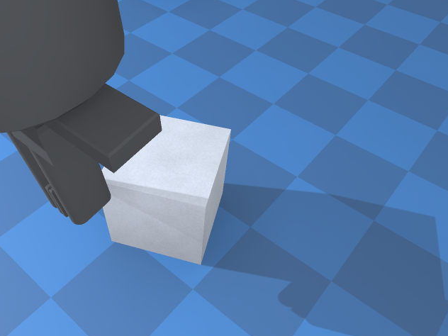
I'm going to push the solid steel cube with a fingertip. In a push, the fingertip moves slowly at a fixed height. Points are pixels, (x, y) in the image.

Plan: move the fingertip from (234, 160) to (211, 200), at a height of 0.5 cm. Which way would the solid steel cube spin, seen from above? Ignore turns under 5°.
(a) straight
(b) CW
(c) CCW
b
